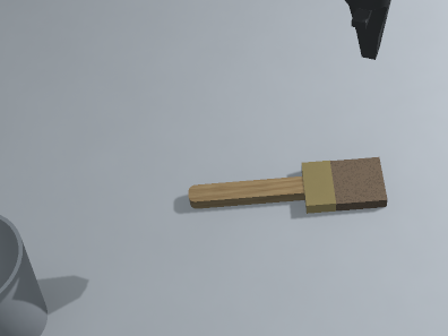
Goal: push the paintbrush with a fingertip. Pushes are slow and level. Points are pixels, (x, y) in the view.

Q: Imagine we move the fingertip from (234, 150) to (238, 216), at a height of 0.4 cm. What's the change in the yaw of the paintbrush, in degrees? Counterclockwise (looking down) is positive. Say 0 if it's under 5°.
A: 23
